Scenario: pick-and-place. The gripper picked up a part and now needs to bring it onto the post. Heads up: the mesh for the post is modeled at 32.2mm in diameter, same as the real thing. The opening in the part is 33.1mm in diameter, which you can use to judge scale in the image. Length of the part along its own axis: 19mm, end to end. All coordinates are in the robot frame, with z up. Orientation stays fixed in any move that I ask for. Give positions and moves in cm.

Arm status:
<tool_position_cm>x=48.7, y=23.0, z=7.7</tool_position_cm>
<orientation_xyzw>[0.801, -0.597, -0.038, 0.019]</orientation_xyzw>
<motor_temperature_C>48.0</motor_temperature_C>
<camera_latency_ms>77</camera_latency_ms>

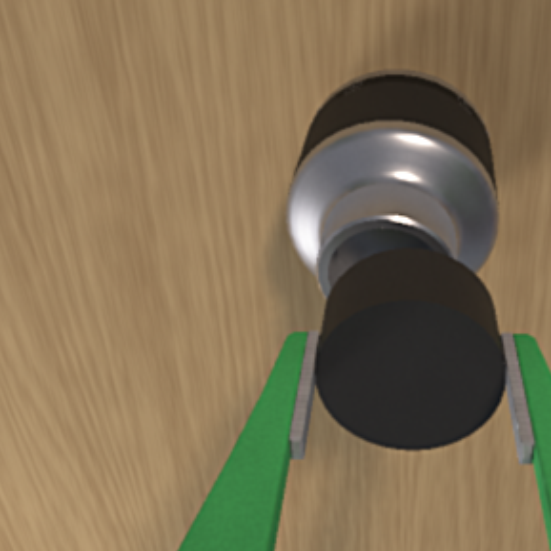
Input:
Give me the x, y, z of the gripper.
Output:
x=48.7, y=23.0, z=7.7
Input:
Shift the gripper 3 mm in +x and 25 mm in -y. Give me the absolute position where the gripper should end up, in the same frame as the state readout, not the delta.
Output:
x=49.0, y=20.5, z=7.7
